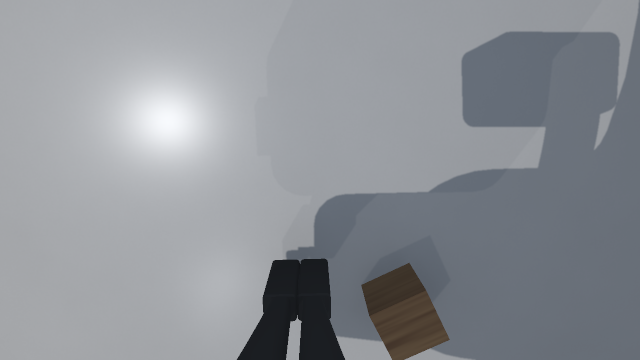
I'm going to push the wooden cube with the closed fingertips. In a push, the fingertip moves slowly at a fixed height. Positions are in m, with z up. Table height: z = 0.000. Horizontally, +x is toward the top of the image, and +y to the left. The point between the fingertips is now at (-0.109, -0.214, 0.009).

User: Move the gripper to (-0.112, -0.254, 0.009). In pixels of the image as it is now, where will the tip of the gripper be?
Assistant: (408, 278)

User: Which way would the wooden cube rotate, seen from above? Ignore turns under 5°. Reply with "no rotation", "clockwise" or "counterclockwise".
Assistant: clockwise

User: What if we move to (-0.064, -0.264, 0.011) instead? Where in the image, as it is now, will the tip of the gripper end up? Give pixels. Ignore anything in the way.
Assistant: (444, 152)

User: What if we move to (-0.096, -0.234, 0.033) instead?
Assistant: (364, 268)
